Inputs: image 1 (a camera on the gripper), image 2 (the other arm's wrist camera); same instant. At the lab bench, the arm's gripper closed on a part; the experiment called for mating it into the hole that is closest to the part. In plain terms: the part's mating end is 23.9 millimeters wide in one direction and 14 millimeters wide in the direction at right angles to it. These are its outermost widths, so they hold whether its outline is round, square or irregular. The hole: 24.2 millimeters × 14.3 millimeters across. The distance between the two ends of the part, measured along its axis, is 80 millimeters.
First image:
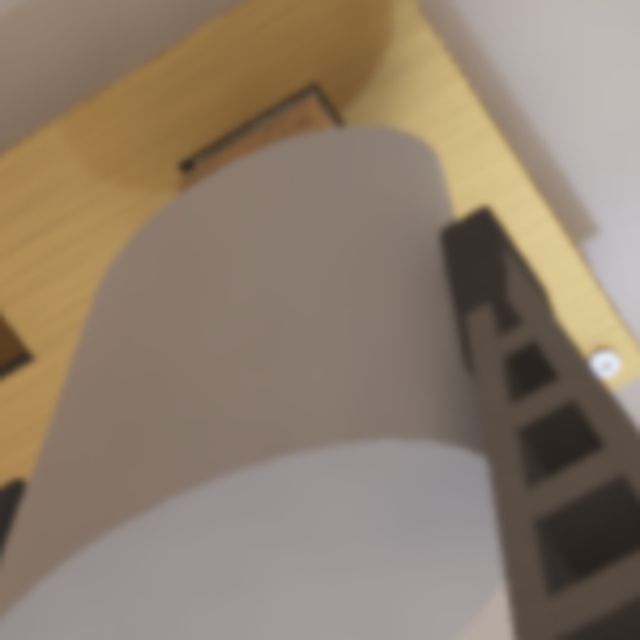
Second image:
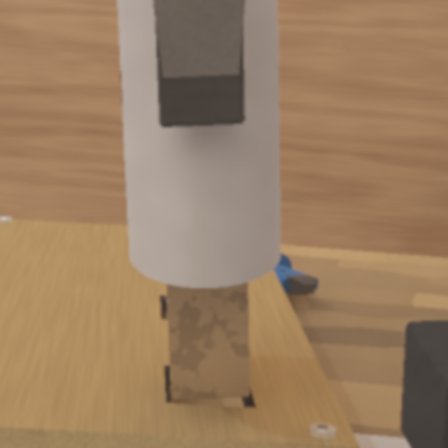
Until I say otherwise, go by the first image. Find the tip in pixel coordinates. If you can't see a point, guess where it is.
(272,169)
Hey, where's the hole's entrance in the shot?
(273,165)
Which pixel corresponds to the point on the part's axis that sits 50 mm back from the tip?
(252,385)
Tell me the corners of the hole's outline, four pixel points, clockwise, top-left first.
(184,166), (313,89), (364,164), (235,238)
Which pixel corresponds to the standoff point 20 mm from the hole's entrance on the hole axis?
(254,225)
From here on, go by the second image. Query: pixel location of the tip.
(208,378)
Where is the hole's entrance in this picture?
(207,385)
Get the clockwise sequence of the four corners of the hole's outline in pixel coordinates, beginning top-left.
(168,366), (241,370), (250,406), (171,401)
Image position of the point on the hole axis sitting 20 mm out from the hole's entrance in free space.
(215,280)
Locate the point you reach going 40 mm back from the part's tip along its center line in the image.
(201,163)
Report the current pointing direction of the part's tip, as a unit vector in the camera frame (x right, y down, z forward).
[0.04, 0.95, 0.31]
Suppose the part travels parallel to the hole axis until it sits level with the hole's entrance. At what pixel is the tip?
(207,385)
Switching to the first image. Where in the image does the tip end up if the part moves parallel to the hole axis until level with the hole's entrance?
(273,165)
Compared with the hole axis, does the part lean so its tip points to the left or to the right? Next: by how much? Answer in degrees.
Left, 6°
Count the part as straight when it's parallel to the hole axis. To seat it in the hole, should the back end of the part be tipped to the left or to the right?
left
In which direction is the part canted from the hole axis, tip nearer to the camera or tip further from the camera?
Nearer
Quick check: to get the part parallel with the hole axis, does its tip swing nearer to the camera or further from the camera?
Further
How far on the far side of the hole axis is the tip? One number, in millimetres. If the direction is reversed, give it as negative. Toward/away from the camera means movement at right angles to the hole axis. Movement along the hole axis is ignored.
0.0
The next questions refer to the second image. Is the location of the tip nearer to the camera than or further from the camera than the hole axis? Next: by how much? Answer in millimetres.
0.0 mm
